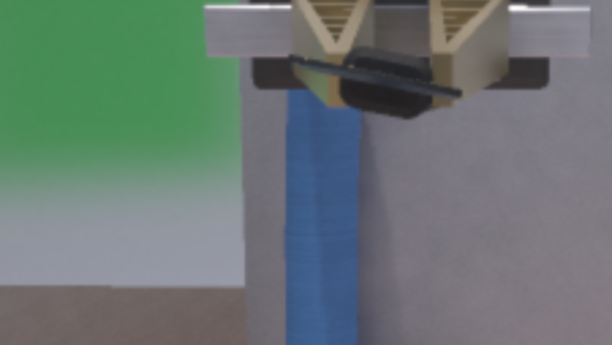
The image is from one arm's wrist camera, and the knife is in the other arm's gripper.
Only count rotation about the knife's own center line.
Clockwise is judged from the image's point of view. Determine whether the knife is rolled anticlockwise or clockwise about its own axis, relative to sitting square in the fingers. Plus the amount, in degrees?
clockwise, 12 degrees
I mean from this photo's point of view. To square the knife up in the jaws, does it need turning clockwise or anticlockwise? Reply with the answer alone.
anticlockwise
